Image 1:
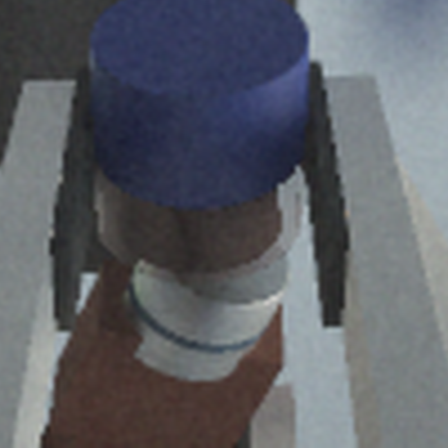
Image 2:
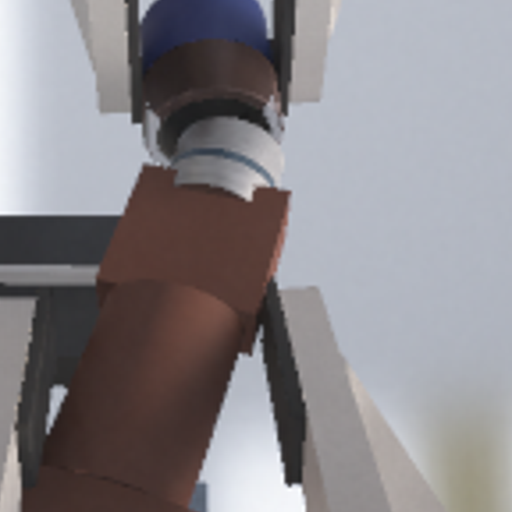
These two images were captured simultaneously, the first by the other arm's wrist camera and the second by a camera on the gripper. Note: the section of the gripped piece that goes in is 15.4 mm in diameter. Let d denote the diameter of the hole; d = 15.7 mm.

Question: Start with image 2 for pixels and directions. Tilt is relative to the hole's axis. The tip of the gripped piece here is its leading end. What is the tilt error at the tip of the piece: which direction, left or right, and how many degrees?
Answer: Right, 18°

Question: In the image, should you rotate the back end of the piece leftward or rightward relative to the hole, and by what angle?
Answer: Rightward, 18°

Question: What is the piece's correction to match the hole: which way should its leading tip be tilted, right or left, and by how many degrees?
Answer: Left, 18 degrees

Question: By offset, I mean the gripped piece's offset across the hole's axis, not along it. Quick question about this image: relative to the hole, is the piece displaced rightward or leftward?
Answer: It's displaced rightward.

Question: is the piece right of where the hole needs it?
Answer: yes

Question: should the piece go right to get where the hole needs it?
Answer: no
